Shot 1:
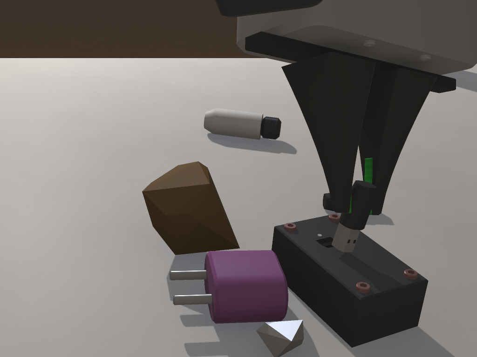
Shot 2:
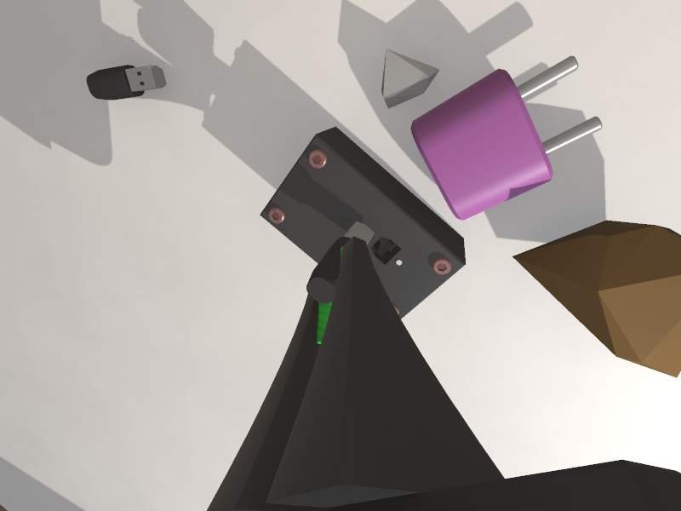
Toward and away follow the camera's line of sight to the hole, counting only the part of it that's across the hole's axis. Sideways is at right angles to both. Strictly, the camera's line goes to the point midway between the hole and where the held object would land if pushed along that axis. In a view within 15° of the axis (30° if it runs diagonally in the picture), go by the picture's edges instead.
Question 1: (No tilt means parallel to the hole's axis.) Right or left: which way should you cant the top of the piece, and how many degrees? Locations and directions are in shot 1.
Left, 10 degrees
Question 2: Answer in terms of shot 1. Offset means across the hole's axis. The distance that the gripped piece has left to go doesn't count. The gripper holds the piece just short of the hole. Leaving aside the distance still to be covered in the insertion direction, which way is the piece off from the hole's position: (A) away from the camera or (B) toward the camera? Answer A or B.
B
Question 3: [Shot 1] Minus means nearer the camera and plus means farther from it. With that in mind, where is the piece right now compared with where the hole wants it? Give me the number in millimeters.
-8.1 mm
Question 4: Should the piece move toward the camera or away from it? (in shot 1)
away
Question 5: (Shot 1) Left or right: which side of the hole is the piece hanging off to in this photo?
right
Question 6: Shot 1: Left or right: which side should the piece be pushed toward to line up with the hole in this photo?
left
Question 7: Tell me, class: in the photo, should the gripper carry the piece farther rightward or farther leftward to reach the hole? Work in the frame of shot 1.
It should carry it farther leftward.
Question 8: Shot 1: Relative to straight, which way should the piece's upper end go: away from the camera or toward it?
Its upper end should go toward the camera.
